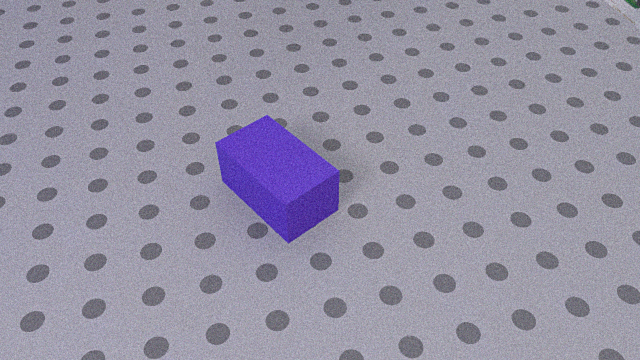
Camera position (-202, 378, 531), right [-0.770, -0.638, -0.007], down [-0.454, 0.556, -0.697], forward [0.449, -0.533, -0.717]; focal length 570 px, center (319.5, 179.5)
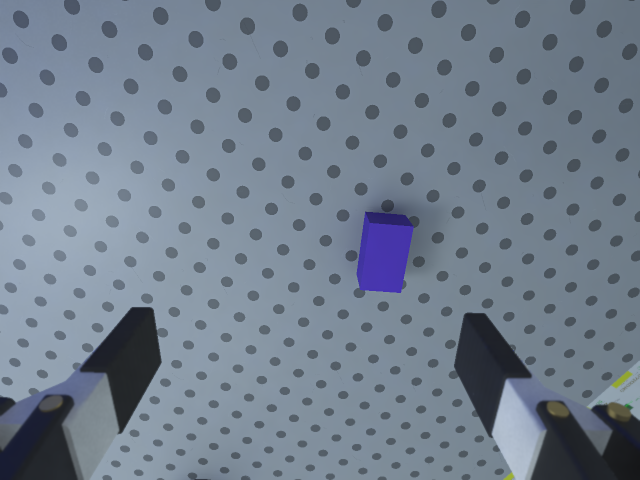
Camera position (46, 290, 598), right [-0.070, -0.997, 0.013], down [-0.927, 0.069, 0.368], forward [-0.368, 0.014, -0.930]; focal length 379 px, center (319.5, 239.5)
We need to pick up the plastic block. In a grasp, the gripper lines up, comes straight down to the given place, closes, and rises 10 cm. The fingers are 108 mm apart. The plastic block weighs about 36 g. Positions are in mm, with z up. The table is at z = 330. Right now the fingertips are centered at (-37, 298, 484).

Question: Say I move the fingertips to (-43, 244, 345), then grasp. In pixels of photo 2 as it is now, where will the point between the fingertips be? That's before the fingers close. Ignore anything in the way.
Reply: (388, 220)

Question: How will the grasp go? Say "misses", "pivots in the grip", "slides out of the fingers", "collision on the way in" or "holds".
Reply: holds

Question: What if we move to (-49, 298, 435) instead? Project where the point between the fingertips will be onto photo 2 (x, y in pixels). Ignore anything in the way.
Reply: (312, 298)

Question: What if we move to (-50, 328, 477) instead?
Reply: (237, 361)

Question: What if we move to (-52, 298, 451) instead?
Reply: (313, 321)

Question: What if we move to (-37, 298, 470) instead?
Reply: (310, 318)

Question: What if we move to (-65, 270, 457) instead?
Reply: (378, 349)

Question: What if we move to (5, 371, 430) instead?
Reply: (144, 200)

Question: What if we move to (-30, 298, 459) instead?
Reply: (309, 288)

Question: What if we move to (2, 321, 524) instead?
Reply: (191, 312)
